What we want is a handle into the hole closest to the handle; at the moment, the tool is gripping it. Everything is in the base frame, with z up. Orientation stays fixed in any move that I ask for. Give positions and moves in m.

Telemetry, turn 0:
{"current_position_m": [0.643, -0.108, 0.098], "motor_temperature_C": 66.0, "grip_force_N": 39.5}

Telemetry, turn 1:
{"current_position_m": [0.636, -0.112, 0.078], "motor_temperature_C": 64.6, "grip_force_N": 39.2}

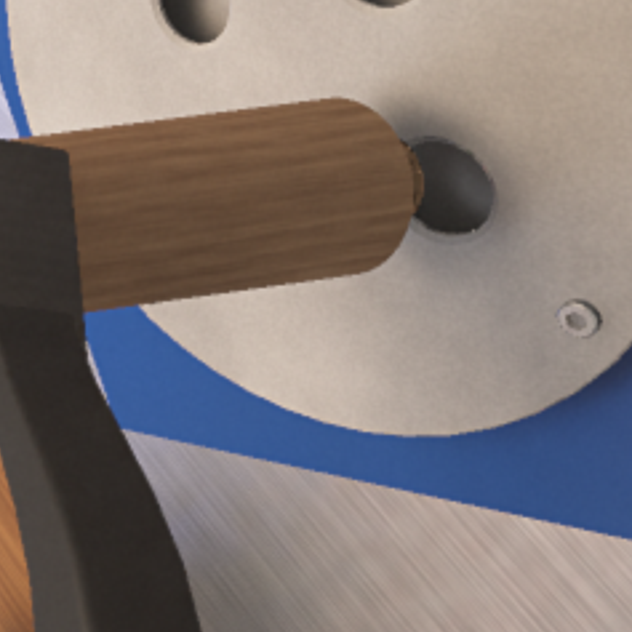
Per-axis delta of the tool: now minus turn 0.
[-0.007, -0.004, -0.020]
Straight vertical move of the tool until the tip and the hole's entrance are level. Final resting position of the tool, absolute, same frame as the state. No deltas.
[0.636, -0.112, 0.070]
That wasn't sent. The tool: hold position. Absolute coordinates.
[0.636, -0.112, 0.078]
